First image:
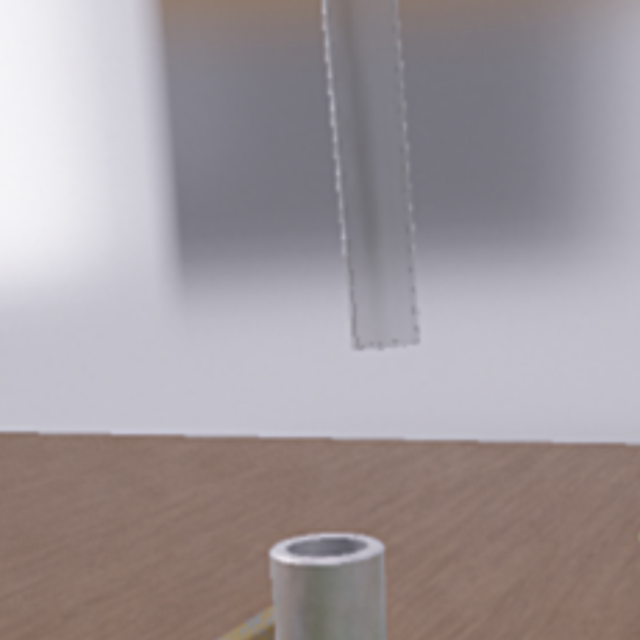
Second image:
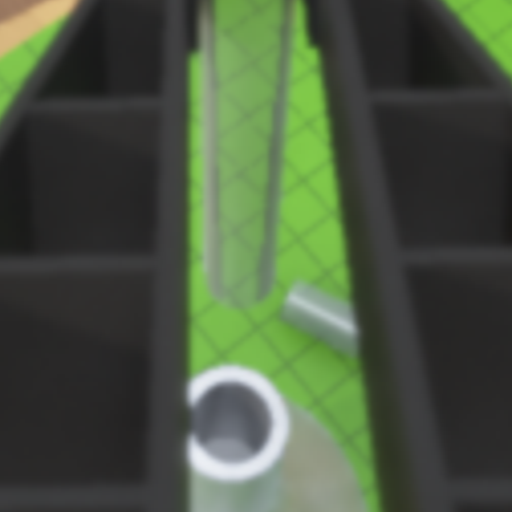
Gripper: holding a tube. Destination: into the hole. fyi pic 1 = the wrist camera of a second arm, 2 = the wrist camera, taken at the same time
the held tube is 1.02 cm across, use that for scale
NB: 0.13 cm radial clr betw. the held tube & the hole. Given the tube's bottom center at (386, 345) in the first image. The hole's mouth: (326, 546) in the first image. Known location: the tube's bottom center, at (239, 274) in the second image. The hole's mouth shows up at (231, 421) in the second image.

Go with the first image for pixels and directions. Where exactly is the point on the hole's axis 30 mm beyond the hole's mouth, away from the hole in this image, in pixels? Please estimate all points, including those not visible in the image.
(318, 345)
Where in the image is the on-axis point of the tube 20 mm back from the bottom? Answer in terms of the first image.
(375, 203)
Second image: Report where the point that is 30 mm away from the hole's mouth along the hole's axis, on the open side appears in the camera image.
(238, 355)
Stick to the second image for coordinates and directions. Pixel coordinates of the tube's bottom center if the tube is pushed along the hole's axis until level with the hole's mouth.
(232, 343)
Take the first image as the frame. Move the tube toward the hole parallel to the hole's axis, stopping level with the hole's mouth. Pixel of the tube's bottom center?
(391, 533)
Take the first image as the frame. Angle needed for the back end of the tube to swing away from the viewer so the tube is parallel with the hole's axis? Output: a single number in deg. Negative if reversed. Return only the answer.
0
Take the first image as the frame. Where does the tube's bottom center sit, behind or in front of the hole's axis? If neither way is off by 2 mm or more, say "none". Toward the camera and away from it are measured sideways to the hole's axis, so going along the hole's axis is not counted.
Behind
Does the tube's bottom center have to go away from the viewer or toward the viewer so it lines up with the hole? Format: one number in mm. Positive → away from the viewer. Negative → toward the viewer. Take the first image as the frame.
-7
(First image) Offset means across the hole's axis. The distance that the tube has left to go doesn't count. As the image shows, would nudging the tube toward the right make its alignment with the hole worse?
Yes
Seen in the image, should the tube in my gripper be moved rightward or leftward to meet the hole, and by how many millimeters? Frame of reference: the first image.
Leftward, 10 mm
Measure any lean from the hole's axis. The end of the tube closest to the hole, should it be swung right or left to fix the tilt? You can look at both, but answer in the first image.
It should be swung left.
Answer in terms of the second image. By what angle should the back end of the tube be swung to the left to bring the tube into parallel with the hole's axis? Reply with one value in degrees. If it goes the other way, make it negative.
-1
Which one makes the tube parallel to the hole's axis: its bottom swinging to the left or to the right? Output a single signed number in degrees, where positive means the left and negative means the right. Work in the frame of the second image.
1
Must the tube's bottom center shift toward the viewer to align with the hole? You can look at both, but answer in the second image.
Yes
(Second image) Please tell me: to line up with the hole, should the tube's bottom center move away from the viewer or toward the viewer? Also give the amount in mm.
12 mm toward
